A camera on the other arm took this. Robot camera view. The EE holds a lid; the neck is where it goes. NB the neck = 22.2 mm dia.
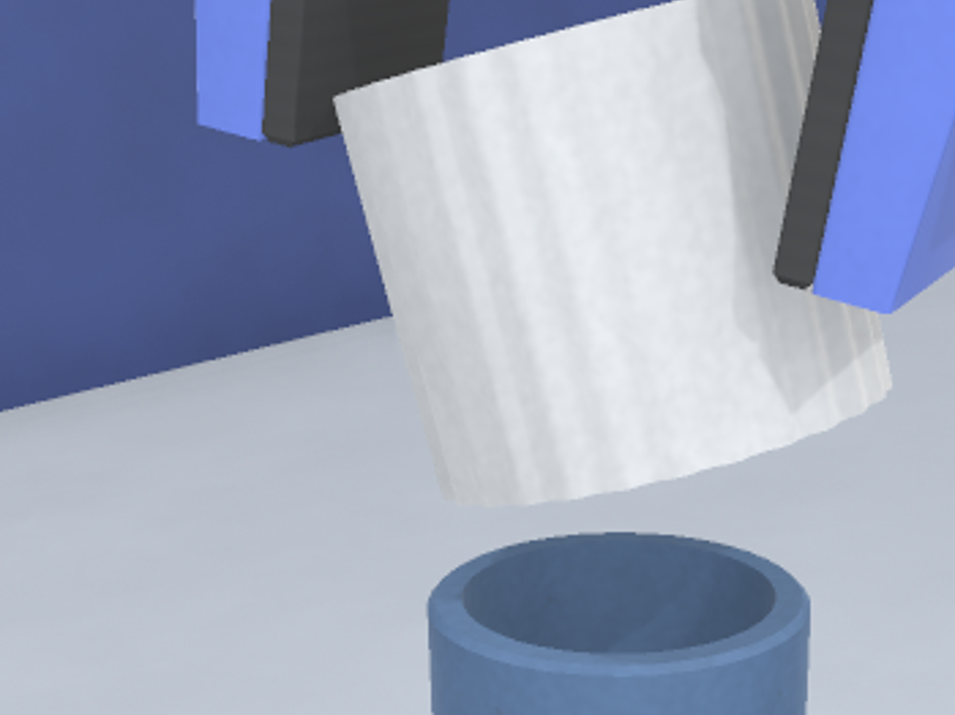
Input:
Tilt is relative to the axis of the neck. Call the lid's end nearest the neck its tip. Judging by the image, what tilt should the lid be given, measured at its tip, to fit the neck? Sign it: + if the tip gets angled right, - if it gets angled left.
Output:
-13.8°

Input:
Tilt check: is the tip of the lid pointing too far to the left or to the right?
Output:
right

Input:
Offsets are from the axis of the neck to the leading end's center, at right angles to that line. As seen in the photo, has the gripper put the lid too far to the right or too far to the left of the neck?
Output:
It has put it too far to the right.

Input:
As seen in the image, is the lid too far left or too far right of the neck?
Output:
Too far right

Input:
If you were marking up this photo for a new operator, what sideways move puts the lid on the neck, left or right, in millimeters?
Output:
Left, 2.6 mm

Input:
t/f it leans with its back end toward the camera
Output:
false

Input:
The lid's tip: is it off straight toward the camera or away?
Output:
Toward, by 6.5°.

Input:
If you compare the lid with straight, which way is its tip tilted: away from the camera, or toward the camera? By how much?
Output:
Toward the camera, 6.5 degrees

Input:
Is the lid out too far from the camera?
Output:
Yes
